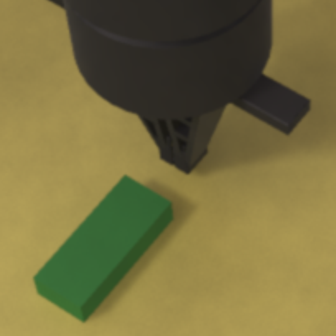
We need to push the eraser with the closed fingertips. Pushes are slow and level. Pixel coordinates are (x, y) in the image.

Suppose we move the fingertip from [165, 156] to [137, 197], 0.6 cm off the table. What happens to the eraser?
It slides along with almost no turn.
